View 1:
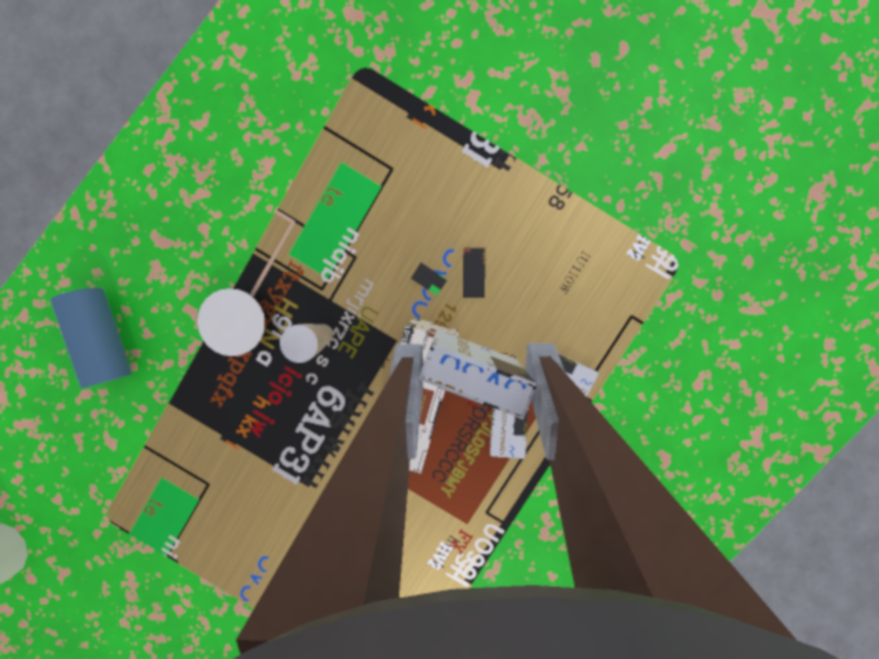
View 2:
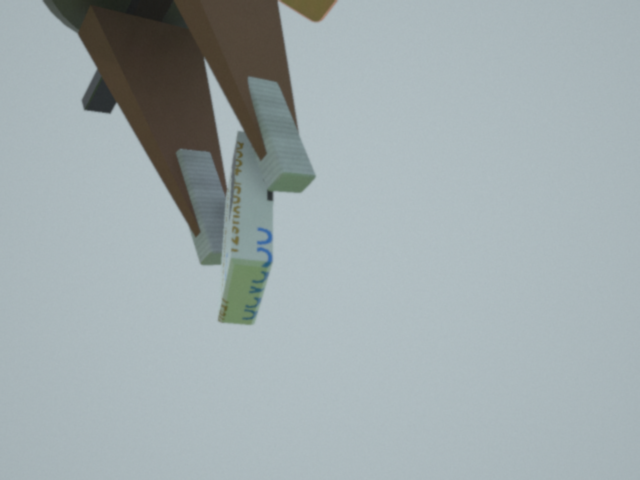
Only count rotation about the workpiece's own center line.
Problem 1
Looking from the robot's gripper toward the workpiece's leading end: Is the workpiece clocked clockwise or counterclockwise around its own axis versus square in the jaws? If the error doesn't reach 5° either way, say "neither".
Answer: clockwise

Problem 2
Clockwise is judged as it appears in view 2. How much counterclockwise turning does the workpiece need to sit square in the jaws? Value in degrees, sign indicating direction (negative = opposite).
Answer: -21

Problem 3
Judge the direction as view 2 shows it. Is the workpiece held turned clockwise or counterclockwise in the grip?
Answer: counterclockwise
